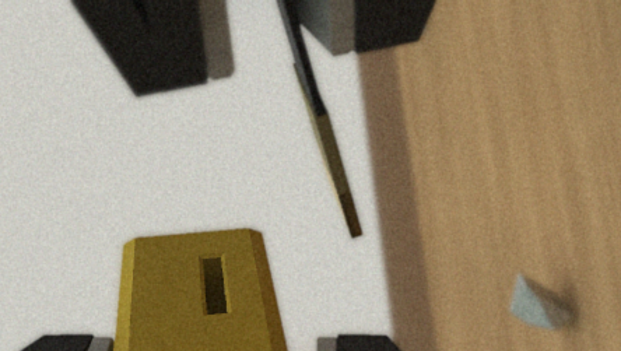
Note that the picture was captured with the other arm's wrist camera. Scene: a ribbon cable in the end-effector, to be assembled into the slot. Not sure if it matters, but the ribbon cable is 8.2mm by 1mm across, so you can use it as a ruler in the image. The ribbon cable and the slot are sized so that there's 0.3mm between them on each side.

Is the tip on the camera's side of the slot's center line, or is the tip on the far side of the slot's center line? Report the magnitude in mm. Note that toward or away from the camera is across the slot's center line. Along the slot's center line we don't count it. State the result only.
camera's side, 1.8 mm
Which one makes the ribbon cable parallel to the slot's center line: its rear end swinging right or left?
right
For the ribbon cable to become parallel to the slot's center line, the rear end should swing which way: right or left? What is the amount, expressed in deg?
right, 15°
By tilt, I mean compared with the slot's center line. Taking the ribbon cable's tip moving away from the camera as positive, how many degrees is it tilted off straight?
9°
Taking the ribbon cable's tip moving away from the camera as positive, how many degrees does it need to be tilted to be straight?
-9°
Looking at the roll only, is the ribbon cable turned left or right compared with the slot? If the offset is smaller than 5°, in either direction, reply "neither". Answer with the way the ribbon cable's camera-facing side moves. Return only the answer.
neither
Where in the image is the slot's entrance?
(214, 281)
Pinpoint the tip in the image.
(344, 206)
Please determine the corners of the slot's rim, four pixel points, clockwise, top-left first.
(202, 255), (220, 254), (227, 310), (206, 312)
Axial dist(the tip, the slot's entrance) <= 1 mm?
no
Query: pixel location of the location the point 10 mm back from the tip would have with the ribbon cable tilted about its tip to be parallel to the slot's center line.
(346, 71)
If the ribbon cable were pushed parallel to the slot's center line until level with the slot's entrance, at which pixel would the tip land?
(344, 288)
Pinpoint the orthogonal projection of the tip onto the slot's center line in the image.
(205, 200)
